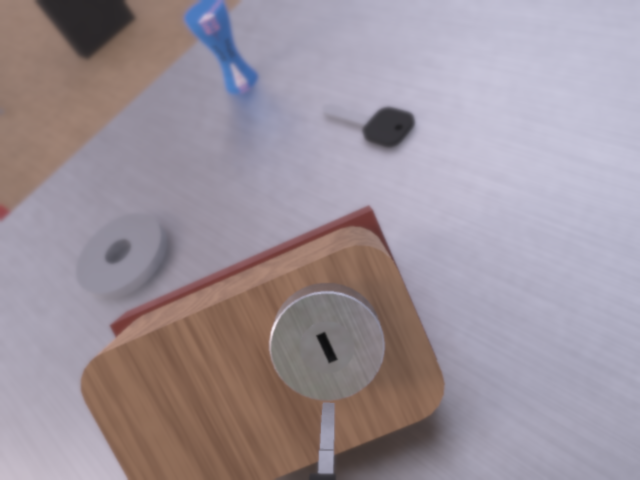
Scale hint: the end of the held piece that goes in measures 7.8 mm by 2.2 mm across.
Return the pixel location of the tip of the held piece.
(328, 408)
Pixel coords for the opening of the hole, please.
(326, 347)
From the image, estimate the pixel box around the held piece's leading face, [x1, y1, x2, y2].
[323, 402, 334, 414]
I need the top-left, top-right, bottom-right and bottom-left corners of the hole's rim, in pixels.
(315, 335), (325, 331), (338, 359), (328, 363)
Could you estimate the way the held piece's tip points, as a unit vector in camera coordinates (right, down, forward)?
[0.04, -0.18, 0.98]
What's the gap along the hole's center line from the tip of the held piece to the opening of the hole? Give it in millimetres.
33 mm
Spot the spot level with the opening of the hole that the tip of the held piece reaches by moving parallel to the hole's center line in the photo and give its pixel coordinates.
(327, 343)
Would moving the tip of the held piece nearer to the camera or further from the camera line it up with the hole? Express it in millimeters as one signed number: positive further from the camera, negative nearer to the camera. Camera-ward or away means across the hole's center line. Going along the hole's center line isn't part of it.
1
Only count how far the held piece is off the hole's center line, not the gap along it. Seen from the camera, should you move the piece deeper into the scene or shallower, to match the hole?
Deeper
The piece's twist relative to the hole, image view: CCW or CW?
CW
